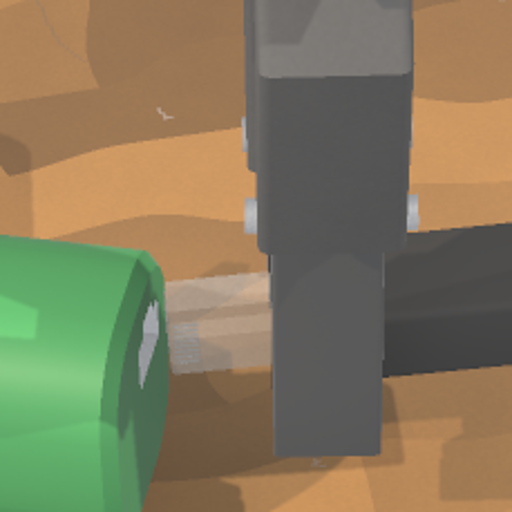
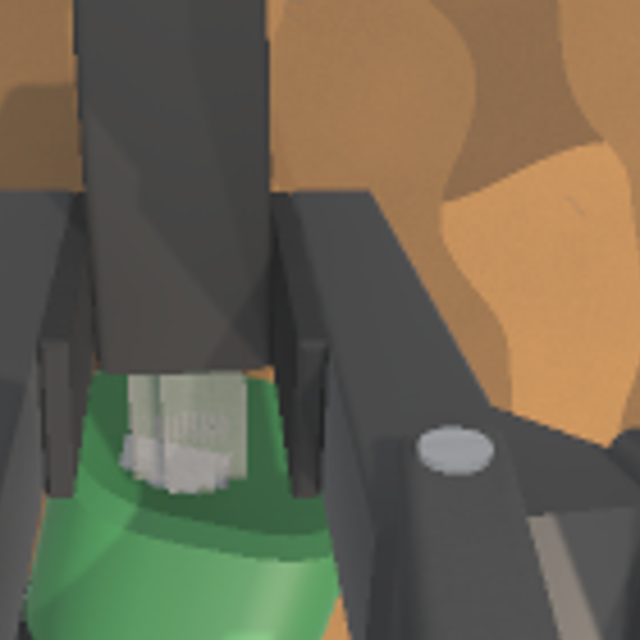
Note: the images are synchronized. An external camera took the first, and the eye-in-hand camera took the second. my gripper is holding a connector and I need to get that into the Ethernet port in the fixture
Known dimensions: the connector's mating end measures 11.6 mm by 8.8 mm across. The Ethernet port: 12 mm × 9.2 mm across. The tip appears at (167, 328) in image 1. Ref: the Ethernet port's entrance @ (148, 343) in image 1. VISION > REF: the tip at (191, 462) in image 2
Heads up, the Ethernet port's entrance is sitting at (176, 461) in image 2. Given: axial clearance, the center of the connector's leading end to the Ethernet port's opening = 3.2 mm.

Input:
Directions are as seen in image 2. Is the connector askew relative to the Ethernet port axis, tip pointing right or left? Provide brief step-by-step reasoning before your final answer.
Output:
Tip at (191, 462)
30 mm back along its center line: (179, 209)
If it were straight, that would be at (258, 210)
The difference has a component of 75.8 px left
At about 10.41 px/mm, that's 75.8 / 10.41 = 7.3 mm
Its tail end leans asin(7.3 / 30) = 14° that way, so its tip points right
So: right
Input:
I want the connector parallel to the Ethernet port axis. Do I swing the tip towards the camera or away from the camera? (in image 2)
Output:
towards
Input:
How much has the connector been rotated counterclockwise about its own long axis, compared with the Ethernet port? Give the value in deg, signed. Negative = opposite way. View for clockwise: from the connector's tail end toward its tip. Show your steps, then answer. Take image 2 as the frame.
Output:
Across its tip, its midline runs from (136, 463) to (246, 460)
Matched to the Ethernet port, that would run from (136, 461) to (246, 462)
So it's rolled about 3° counterclockwise
So: 3
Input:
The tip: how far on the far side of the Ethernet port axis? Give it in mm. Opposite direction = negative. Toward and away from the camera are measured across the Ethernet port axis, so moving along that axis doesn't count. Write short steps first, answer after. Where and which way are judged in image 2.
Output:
Image 2: tip at (191, 462), Ethernet port at (176, 461)
Image 1: tip at (167, 328), Ethernet port at (148, 343)
Let g be the gap along the axis, d the offset away from image 2's camera, and s the offset to the right in image 2
s ≈ 1.6 mm
In image 2 it looks 0.3 mm out along the axis: 0.84 g + 0.55 d = 0.3
In image 1 it looks -2.5 mm across the axis (down is positive): 0.79 d + 0.62 s = -2.5
Solving: g = 3.3 mm, d = -4.4 mm
So: -4.4
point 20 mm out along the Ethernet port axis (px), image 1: (290, 360)
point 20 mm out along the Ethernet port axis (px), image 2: (217, 306)
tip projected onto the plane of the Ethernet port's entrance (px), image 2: (184, 485)
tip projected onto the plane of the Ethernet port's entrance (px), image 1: (145, 325)
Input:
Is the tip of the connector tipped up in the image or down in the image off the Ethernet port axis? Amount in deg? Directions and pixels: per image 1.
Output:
12° down
